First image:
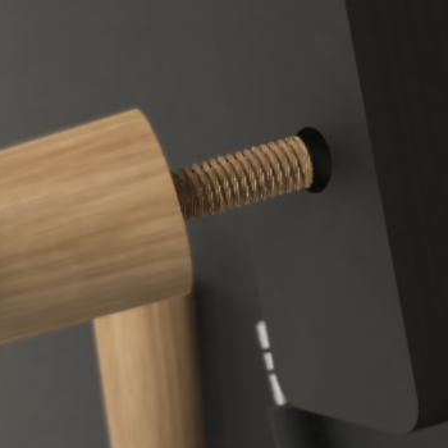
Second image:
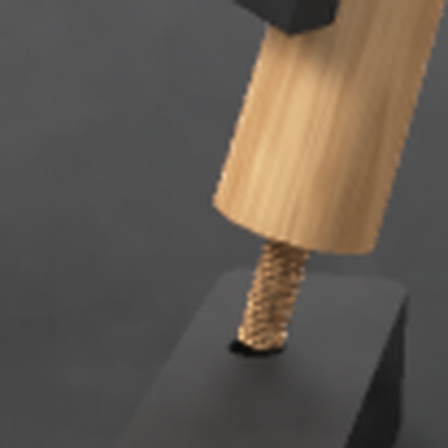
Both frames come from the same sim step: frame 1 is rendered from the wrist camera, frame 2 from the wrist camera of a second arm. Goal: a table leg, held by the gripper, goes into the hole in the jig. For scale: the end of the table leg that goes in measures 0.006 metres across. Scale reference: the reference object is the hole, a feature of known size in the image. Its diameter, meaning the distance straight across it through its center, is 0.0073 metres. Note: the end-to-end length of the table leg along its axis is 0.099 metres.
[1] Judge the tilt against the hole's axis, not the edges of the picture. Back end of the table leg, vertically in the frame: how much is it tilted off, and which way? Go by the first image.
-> 6°, down
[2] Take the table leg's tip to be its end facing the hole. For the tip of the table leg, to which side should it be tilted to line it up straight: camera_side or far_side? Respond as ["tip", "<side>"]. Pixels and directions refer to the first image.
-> ["tip", "far_side"]
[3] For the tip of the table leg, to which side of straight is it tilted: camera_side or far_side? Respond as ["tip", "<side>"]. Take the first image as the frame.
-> ["tip", "camera_side"]
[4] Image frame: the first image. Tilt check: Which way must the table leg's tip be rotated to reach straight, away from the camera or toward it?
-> The tip must be rotated 14° away from the camera.
